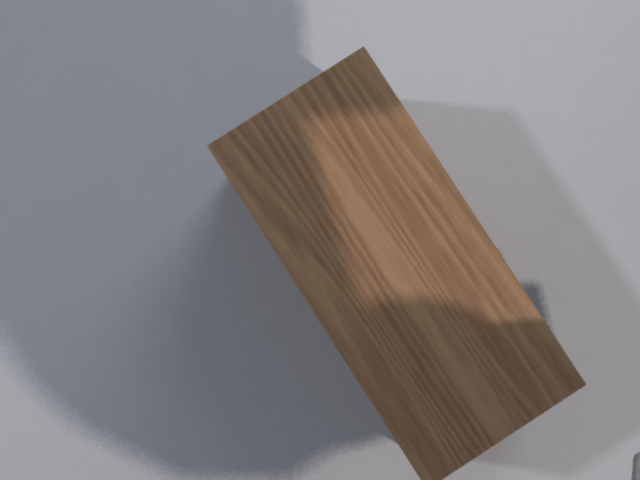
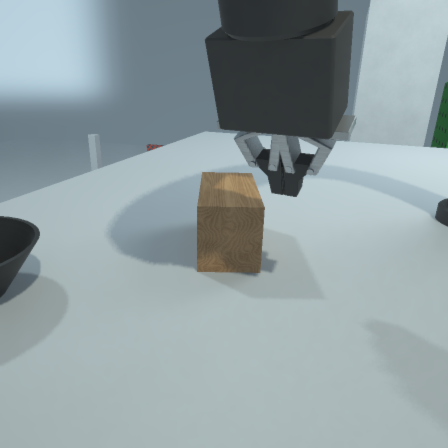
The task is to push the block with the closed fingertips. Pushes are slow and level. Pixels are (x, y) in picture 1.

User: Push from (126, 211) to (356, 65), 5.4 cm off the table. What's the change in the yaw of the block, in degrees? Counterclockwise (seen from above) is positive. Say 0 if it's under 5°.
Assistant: -43

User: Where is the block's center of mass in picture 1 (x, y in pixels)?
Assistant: (386, 267)
